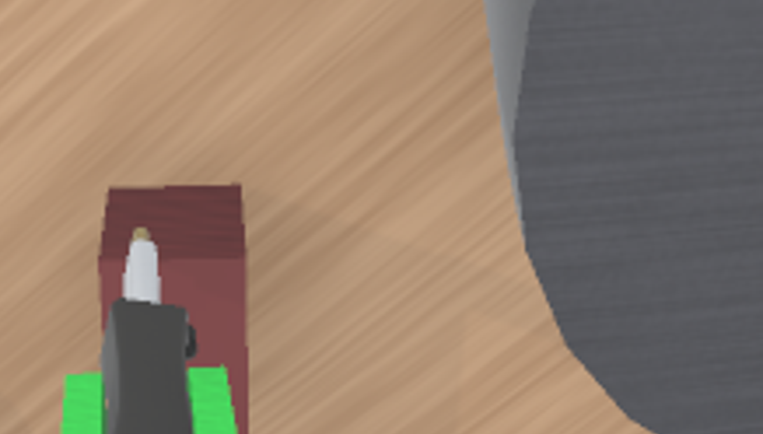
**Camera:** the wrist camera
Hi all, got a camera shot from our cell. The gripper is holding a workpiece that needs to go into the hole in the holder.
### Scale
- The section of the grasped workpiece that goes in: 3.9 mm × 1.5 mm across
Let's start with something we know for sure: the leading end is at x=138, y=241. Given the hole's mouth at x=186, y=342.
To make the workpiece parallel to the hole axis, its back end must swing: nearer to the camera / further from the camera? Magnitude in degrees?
4° nearer
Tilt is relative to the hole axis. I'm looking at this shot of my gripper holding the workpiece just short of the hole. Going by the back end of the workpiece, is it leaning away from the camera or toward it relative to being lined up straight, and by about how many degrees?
Away from the camera, 4°
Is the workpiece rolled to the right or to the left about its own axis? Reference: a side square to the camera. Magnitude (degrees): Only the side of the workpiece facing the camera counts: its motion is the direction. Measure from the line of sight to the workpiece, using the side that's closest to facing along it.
Unclear from this view: somewhere between 4° left and 23° right. I'd look again from closer, or from another side.
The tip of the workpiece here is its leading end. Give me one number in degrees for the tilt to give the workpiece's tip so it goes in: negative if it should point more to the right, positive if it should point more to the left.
-4°
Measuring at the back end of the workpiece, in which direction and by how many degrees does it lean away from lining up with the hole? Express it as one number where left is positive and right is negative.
-4°
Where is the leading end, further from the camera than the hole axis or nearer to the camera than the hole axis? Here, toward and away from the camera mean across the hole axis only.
nearer
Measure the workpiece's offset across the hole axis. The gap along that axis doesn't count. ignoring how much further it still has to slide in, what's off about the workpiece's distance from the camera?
it's too close
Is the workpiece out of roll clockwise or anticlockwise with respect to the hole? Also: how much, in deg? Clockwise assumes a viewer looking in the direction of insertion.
Unclear from this view: probably between 21° clockwise and 7° anticlockwise. I'd look again from closer, or from another side.
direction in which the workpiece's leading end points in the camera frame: [-0.03, -0.42, 0.91]
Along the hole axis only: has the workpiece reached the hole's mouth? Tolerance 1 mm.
yes
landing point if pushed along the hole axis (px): x=138, y=240
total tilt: 5°
